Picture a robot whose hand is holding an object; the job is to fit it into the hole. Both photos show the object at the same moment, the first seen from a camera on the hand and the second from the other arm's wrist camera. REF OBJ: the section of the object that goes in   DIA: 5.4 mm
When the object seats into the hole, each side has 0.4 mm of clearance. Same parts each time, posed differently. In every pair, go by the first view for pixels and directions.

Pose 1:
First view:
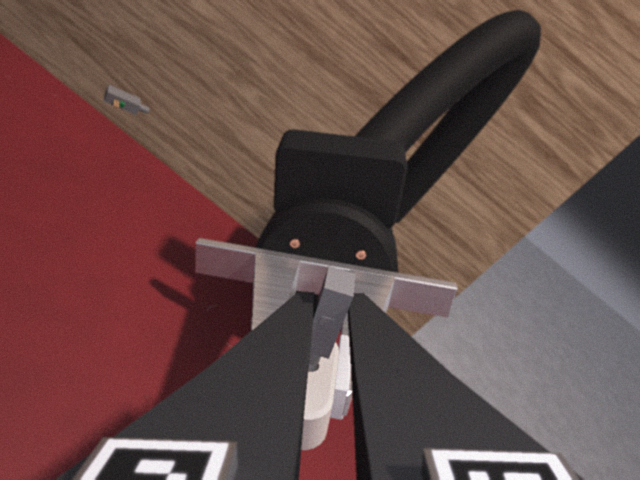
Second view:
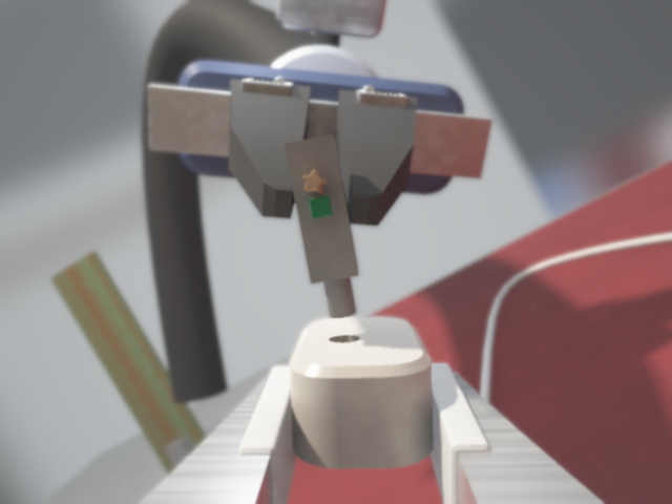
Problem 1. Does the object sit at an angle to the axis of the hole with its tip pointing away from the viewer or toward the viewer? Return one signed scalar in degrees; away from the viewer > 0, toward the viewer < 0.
-1
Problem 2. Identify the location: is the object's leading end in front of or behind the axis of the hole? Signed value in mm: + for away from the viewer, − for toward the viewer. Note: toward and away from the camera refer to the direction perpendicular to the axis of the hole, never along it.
-1.6

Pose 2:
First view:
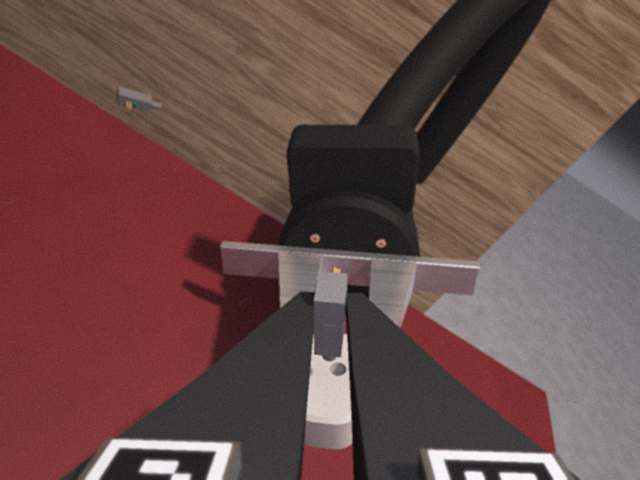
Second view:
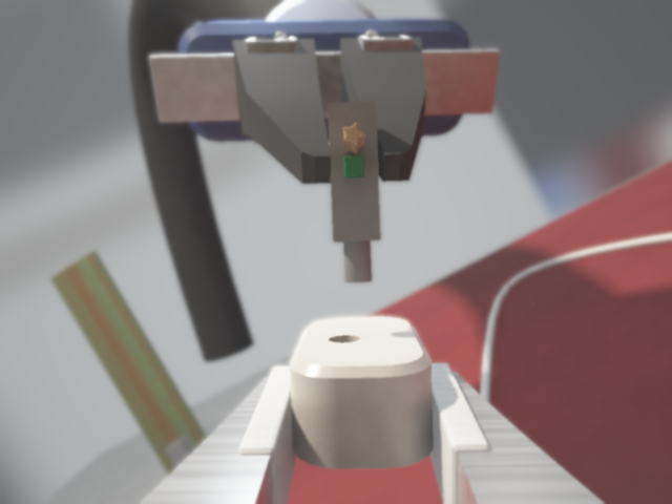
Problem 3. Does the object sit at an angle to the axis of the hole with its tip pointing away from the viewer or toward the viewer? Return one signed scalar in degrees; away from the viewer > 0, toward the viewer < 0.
+4
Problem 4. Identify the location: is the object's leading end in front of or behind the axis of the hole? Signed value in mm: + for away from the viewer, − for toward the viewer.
-2.9

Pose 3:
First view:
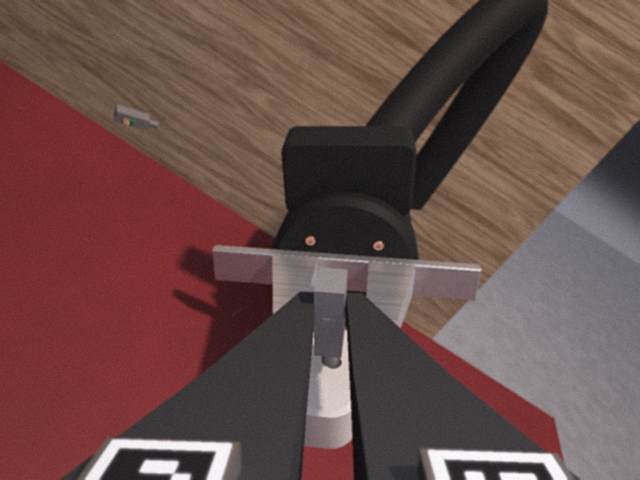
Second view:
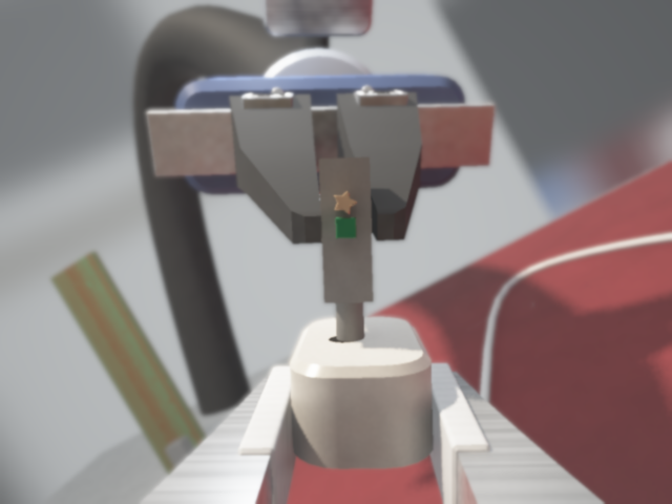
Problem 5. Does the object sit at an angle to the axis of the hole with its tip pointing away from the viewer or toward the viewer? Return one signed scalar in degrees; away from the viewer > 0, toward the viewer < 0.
0
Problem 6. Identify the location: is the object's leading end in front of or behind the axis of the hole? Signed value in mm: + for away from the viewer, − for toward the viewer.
+0.3
